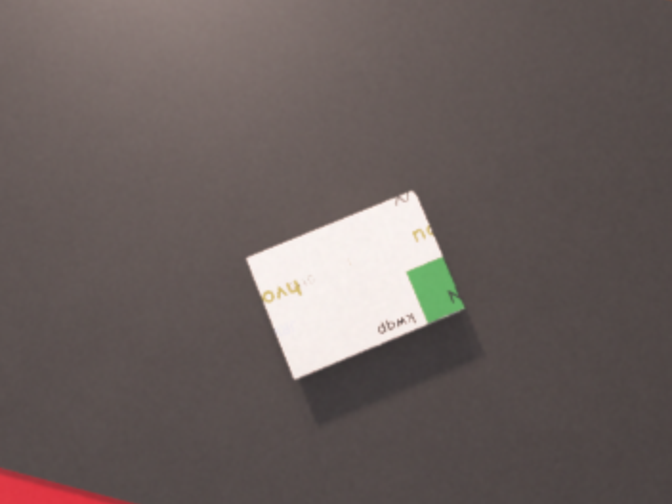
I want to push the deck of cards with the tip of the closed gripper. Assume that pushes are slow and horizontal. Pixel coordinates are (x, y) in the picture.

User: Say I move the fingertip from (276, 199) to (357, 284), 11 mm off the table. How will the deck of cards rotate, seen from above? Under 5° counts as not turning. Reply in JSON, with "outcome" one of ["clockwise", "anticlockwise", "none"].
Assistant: {"outcome": "none"}
